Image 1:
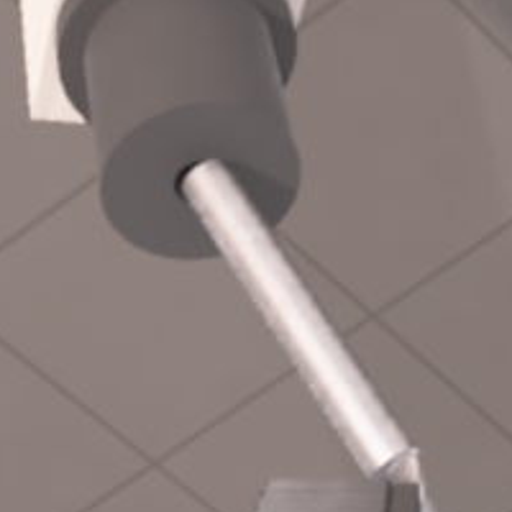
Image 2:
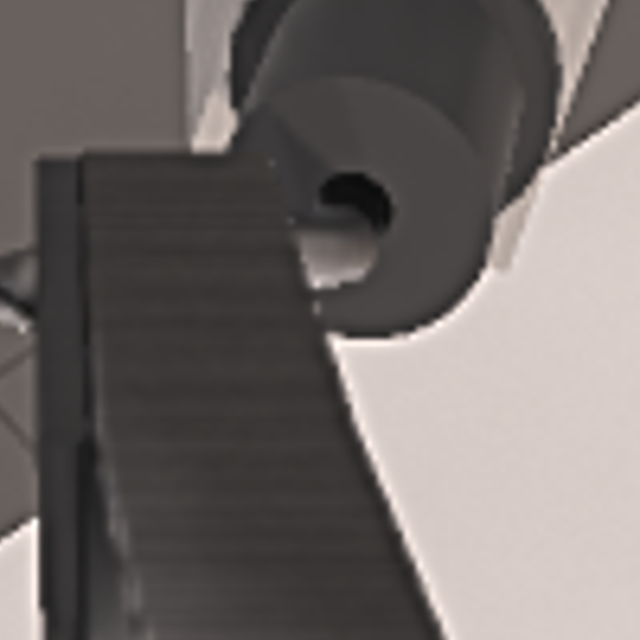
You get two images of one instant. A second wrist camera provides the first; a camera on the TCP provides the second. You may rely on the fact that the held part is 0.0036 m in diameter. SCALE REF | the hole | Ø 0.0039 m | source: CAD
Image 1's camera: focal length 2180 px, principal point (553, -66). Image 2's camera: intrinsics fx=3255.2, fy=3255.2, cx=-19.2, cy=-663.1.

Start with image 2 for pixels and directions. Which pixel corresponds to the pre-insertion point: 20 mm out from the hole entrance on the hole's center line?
(293, 401)
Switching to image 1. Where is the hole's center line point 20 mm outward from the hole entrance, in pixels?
(237, 383)
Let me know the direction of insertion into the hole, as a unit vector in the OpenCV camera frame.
[-0.24, -0.53, 0.81]
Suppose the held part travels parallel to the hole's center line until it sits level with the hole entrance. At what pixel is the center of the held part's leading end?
(201, 166)
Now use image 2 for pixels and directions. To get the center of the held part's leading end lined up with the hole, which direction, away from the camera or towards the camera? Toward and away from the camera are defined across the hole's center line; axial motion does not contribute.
Towards
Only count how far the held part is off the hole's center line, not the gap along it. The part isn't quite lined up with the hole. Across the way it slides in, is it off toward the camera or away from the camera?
away
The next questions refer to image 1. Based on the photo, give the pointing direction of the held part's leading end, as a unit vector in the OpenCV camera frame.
[-0.56, -0.68, 0.48]
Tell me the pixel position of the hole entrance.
(201, 182)
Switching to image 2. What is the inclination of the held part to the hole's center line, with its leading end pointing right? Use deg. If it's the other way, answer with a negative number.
24
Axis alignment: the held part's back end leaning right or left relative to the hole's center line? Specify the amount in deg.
24 degrees left
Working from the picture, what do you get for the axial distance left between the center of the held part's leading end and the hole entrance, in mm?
0.8
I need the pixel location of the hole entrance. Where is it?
(353, 209)
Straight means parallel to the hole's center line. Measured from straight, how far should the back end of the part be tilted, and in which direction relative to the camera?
13°, away from the camera
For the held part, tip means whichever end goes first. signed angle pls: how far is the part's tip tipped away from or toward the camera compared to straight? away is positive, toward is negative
+13°
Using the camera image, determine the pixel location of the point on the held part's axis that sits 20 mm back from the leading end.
(142, 274)
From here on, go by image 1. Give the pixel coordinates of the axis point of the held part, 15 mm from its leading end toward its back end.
(311, 339)
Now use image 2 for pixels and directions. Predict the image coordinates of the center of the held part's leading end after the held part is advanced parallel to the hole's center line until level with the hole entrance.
(350, 235)
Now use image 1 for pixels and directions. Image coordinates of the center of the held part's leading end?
(203, 173)
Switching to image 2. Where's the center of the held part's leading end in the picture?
(348, 243)
